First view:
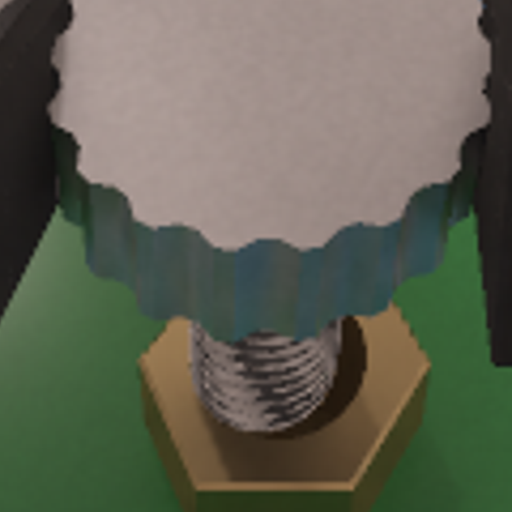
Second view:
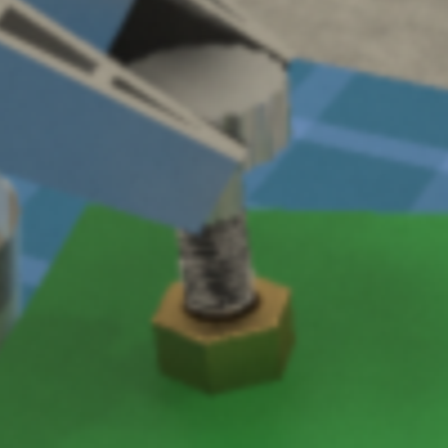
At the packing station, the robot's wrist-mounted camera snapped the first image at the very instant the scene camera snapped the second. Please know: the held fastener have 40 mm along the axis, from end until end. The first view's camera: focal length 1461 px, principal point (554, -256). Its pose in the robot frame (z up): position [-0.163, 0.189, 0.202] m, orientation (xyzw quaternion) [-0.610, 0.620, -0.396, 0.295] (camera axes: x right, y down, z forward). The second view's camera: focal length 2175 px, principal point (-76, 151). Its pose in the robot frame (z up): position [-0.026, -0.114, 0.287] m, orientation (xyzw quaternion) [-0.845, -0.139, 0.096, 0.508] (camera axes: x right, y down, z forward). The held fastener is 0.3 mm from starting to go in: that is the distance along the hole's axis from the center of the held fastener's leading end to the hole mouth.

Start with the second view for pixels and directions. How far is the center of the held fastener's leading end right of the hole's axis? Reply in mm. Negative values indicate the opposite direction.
-0.2
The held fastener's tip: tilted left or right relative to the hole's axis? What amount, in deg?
0°
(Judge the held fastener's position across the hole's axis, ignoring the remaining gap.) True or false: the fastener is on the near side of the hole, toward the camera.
False
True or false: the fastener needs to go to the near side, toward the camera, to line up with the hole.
True
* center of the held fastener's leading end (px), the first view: (264, 365)
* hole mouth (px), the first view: (286, 358)
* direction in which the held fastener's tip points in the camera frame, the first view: [-0.15, 0.77, 0.62]
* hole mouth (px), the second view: (221, 303)
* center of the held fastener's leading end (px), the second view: (219, 296)
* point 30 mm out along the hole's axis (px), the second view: (203, 141)
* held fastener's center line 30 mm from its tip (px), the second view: (202, 137)
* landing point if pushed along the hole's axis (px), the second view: (219, 298)
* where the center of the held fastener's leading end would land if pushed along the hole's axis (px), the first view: (264, 367)
